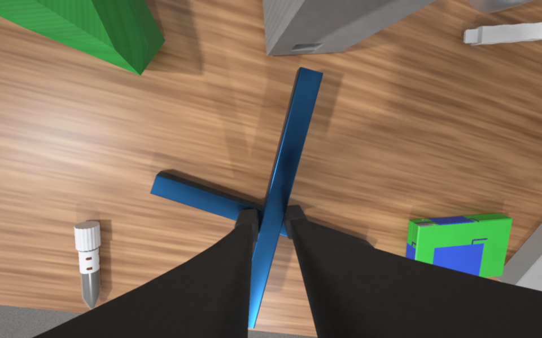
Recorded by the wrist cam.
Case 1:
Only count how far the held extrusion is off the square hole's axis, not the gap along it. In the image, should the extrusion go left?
Yes
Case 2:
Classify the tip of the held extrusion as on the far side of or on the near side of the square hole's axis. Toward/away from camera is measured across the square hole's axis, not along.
near side
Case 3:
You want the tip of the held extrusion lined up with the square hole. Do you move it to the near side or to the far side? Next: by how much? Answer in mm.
far side, 3 mm
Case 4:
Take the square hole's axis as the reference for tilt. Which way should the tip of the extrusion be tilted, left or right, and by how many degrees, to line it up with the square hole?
Left, 18 degrees
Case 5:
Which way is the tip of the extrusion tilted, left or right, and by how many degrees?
Right, 18 degrees
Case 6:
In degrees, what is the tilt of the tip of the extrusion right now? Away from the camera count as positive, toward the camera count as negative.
+5°
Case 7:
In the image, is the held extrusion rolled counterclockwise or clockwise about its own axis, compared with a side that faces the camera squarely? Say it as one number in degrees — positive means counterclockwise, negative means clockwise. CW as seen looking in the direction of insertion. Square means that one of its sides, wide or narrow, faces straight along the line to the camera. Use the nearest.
-9
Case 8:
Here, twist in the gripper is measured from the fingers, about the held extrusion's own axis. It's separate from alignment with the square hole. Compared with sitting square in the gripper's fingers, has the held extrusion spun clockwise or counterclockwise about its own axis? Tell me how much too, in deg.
clockwise, 2°
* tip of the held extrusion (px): (309, 71)
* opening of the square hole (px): (306, 47)
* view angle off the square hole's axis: 79°
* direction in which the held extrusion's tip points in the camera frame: [0.24, -0.95, -0.17]
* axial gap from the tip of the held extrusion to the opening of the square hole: 11 mm
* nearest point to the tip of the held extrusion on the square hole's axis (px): (308, 72)
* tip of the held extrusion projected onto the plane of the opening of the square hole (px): (308, 45)
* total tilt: 18°
